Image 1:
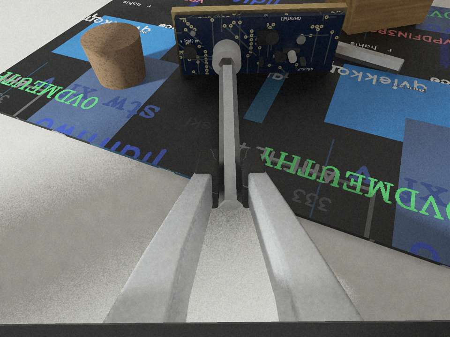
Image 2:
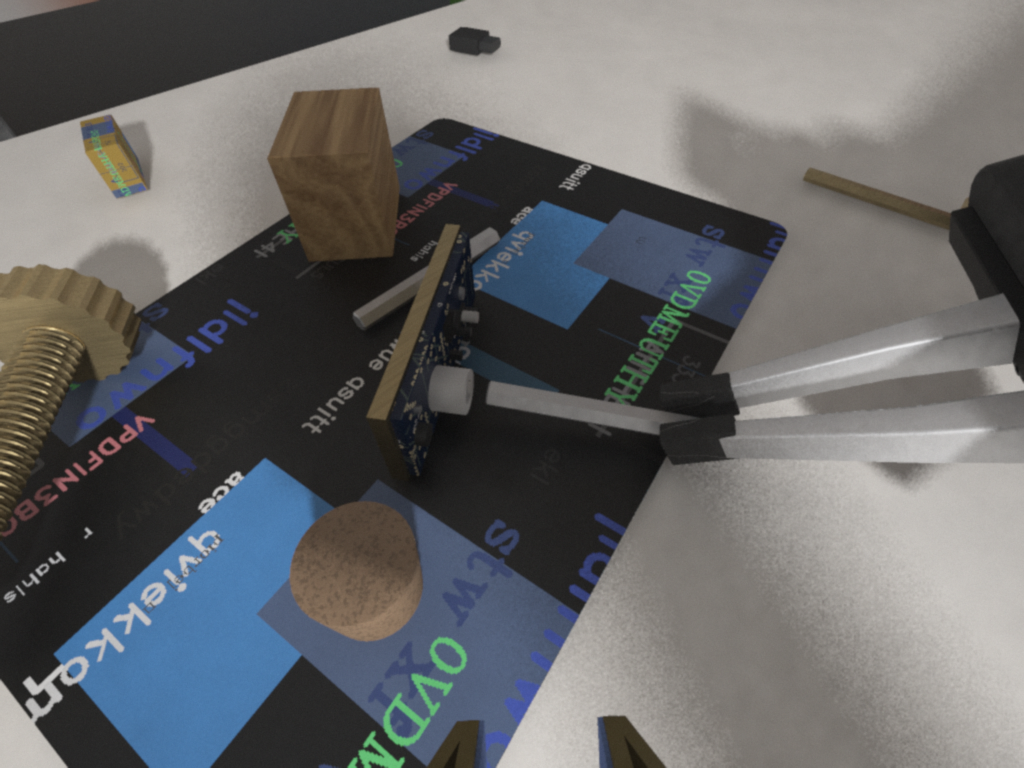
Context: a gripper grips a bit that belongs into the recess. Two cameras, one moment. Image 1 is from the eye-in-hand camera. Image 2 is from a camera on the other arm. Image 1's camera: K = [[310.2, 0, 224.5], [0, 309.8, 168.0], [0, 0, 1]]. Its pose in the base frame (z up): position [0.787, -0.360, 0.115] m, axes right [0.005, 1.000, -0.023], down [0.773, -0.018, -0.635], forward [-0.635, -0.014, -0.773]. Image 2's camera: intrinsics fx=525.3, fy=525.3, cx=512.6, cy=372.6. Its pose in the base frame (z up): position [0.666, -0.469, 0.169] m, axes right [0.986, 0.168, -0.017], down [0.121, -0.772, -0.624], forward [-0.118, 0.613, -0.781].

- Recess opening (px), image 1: (226, 64)
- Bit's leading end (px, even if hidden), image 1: (227, 70)
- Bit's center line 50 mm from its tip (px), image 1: (229, 140)
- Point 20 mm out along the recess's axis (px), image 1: (227, 85)
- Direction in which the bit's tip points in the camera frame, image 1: [-0.01, -0.83, 0.56]
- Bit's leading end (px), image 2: (487, 392)
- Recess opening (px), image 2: (468, 392)
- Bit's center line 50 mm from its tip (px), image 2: (625, 417)
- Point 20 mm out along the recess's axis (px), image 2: (522, 399)
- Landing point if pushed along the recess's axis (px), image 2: (468, 390)
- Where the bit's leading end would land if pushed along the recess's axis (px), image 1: (227, 63)
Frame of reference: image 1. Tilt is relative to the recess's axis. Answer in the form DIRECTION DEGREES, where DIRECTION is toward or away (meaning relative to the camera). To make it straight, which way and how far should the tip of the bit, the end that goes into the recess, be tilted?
away 5
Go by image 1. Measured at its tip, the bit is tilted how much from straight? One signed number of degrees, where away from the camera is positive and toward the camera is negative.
-5°
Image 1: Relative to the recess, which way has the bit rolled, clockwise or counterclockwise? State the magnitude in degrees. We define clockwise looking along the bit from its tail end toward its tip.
0°
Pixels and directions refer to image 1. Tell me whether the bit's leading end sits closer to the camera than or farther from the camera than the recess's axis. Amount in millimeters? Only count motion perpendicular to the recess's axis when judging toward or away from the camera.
Closer, 1 mm
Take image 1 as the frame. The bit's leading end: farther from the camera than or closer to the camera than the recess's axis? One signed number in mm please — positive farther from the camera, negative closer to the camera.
-1
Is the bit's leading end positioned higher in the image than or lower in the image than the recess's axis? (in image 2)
Higher
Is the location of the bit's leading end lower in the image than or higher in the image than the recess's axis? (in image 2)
Higher
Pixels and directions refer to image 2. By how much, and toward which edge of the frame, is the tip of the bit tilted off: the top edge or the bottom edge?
3° toward the top edge
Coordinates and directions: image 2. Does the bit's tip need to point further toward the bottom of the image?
Yes
